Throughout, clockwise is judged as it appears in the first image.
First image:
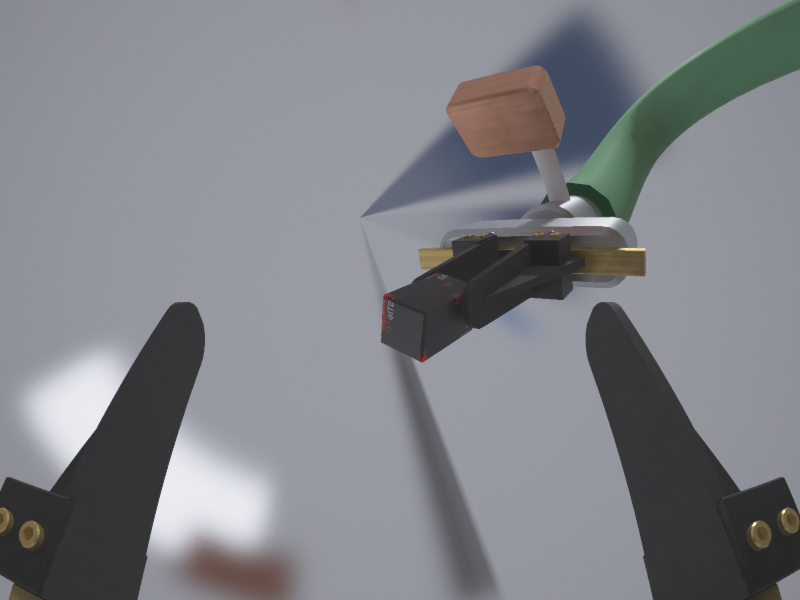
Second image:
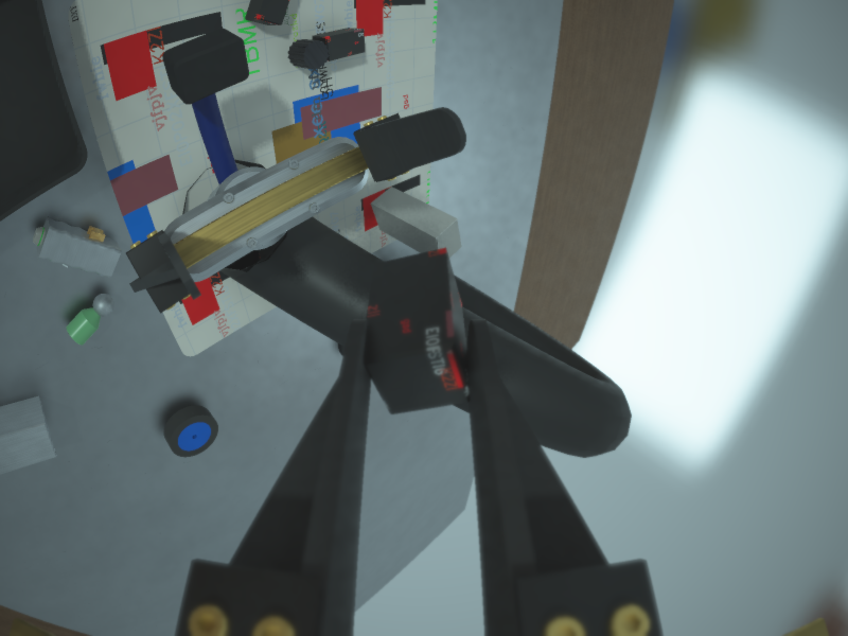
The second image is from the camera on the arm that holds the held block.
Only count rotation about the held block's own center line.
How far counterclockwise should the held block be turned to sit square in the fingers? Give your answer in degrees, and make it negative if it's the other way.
15.3
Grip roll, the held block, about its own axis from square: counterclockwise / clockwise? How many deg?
clockwise, 15.3°
